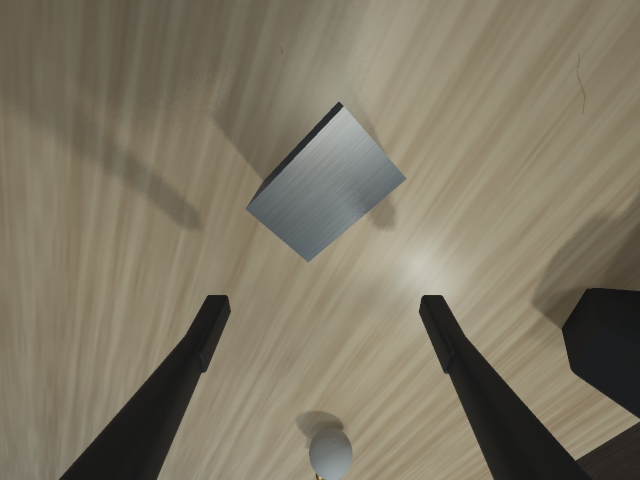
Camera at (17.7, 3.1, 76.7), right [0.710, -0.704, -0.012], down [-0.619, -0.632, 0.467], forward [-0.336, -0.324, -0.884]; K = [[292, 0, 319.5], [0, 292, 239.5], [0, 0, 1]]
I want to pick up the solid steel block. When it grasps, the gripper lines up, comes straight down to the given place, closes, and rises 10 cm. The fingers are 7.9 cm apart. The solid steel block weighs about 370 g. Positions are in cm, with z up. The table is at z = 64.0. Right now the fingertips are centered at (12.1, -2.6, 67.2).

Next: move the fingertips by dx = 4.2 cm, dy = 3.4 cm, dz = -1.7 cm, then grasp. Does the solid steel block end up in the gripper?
Yes.

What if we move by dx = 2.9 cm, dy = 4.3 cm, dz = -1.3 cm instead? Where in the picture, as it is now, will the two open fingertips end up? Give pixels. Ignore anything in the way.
(194, 174) and (404, 173)

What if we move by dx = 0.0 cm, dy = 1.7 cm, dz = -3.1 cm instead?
(221, 242) and (381, 242)
